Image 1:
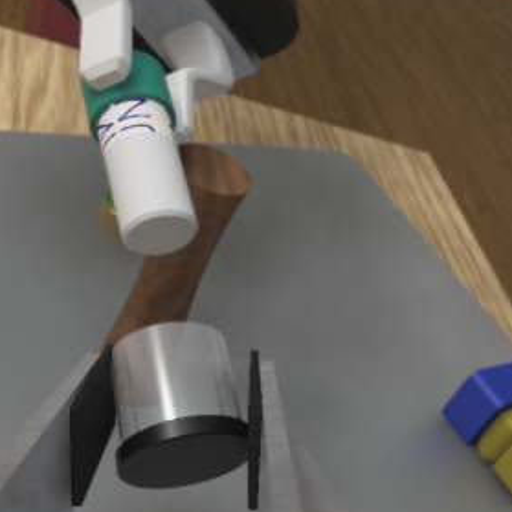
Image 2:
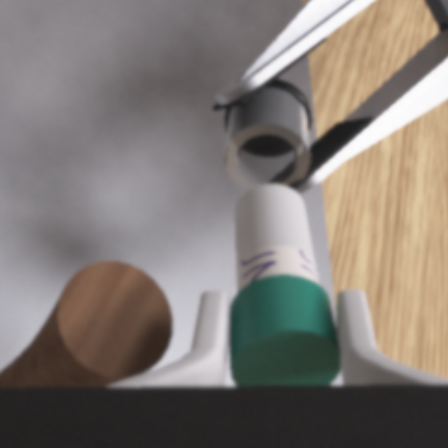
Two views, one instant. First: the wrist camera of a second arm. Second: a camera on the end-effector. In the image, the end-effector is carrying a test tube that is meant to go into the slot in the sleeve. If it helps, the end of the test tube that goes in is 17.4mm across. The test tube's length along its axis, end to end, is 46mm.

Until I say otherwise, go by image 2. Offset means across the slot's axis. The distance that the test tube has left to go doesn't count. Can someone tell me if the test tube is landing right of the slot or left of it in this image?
It's landing right of it.
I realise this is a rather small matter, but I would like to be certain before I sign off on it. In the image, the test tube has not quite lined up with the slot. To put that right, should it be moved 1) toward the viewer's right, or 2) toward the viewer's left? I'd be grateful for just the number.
2
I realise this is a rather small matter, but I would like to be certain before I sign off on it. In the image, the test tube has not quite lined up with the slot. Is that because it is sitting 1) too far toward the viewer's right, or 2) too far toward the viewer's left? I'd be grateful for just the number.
1
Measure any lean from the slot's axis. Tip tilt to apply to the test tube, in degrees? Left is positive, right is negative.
-5°
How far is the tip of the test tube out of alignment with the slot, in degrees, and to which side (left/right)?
5 degrees, left
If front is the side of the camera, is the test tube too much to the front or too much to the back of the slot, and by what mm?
Too much to the front, 4.6 mm.
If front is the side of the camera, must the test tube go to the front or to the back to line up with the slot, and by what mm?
To the back, 4.6 mm.
